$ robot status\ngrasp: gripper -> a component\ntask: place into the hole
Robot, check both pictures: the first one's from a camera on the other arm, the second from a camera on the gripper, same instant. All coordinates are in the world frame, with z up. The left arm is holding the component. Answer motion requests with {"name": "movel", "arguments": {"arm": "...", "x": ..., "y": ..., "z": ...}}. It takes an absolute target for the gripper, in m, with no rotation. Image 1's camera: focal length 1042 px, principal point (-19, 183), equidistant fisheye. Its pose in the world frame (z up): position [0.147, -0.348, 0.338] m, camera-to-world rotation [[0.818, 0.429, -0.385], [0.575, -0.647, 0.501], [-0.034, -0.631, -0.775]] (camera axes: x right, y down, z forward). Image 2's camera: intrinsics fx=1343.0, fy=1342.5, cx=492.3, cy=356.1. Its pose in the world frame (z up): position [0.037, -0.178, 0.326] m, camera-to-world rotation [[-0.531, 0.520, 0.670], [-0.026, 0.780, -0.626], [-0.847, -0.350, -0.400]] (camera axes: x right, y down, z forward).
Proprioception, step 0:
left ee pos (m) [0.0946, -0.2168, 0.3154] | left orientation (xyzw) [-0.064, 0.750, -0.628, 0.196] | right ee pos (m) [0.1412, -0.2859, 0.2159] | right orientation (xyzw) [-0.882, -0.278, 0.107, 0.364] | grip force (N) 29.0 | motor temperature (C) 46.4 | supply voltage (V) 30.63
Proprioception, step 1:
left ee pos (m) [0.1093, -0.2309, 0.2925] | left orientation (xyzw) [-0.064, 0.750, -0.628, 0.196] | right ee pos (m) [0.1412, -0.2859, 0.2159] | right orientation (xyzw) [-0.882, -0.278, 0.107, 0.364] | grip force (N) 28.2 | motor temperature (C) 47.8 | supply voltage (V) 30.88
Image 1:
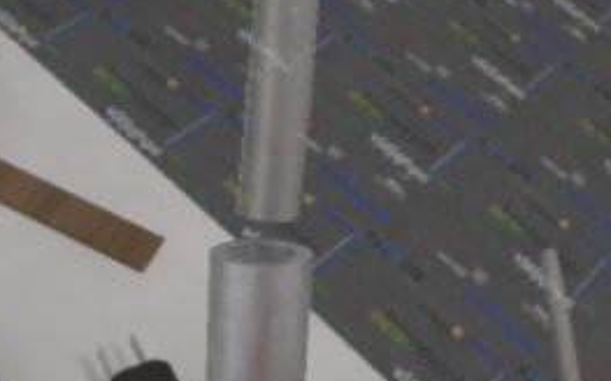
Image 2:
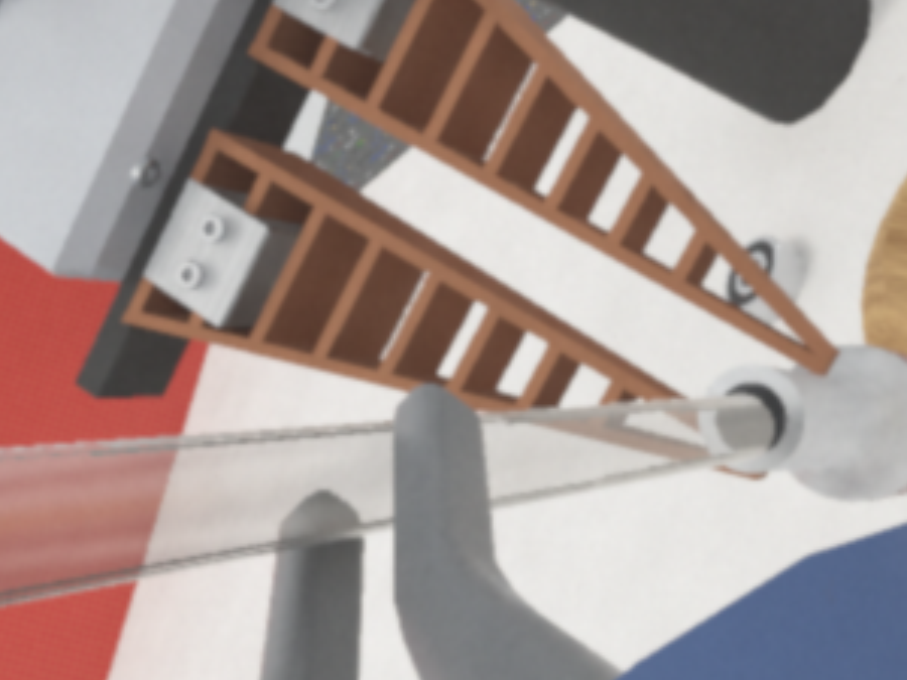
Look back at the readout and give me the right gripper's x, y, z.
[0.1412, -0.2859, 0.2159]
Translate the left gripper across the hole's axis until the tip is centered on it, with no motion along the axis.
{"name": "movel", "arguments": {"arm": "left", "x": 0.1090, "y": -0.2319, "z": 0.2930}}
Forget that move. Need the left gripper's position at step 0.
[0.0946, -0.2168, 0.3154]
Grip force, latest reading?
28.2 N
